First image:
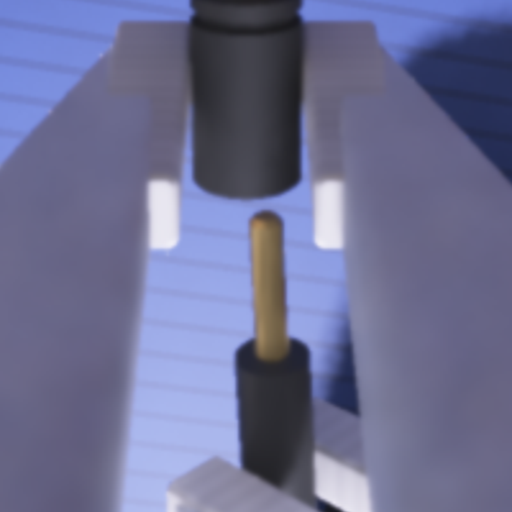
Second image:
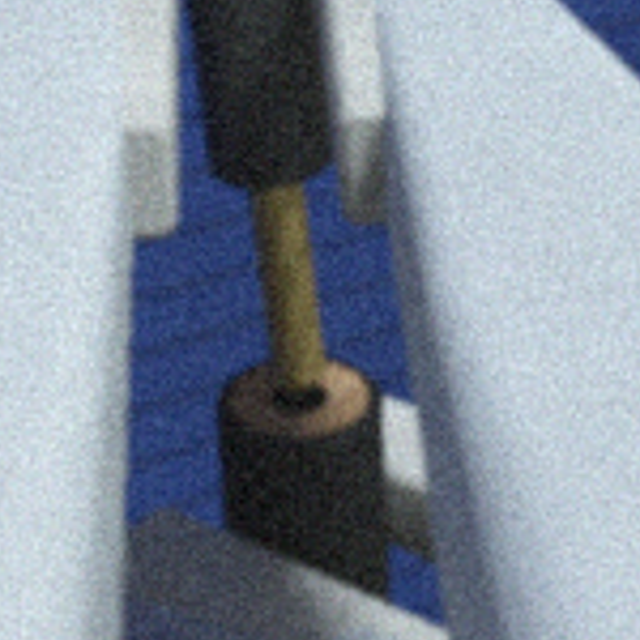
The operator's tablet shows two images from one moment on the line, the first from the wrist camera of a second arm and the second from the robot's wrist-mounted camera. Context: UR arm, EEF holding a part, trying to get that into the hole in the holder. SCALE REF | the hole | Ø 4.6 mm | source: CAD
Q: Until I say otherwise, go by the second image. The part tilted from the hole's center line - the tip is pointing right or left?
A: Right
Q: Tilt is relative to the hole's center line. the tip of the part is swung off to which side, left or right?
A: right
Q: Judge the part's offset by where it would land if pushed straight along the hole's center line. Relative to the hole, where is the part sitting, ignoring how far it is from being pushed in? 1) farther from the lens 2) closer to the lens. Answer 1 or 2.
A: 2
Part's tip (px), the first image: (265, 215)
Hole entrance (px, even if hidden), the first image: (247, 179)
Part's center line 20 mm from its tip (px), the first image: (273, 370)
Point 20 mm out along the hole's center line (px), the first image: (247, 338)
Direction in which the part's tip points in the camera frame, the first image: [-0.05, -0.95, -0.30]
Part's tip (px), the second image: (299, 378)
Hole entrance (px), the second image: (299, 397)
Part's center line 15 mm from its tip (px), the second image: (276, 196)
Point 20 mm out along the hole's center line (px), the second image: (286, 158)
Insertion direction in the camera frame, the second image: [0.05, 0.94, 0.34]
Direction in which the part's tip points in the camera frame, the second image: [0.12, 0.93, 0.34]
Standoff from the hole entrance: 4 mm
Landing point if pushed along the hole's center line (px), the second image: (301, 420)
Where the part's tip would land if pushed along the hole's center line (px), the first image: (265, 186)
